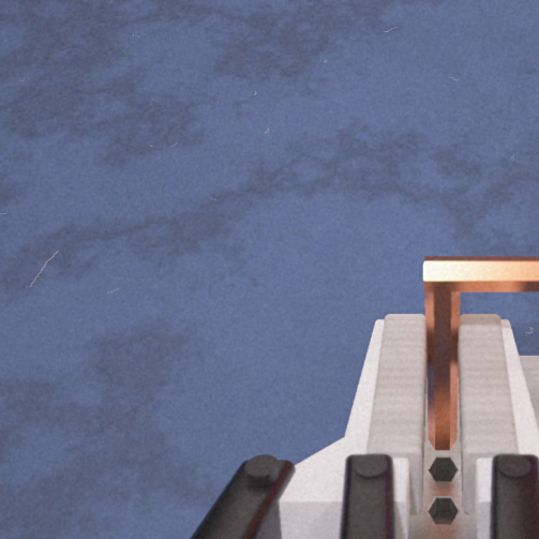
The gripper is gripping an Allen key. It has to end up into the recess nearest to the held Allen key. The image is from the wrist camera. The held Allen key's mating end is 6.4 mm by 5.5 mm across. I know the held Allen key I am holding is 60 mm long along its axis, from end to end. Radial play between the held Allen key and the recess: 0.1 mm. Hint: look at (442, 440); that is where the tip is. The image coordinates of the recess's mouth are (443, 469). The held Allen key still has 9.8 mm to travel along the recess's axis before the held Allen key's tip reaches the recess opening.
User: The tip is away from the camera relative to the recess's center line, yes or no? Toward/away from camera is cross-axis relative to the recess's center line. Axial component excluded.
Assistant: Yes
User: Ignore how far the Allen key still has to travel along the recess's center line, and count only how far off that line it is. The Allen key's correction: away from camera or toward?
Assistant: Toward the camera.
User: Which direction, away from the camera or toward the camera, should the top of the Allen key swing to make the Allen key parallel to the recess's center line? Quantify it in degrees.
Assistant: 2.6° toward
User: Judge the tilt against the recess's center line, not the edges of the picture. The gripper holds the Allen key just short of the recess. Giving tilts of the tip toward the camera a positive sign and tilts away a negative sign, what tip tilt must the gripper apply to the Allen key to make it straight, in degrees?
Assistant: -2.6°
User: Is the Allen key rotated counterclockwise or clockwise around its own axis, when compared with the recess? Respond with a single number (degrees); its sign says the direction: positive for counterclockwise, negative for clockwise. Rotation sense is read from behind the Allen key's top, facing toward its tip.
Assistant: -0.2
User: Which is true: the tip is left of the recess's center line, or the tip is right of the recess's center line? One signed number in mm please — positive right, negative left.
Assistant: 0
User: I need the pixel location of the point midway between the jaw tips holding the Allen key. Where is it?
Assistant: (442, 340)
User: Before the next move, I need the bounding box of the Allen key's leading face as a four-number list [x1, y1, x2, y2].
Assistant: [429, 428, 456, 451]
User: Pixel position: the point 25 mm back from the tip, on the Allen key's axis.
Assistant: (442, 376)
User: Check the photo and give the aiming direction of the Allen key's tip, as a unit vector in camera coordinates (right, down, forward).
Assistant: [0.00, 0.74, 0.67]
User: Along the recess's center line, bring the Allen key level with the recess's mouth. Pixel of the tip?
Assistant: (442, 460)
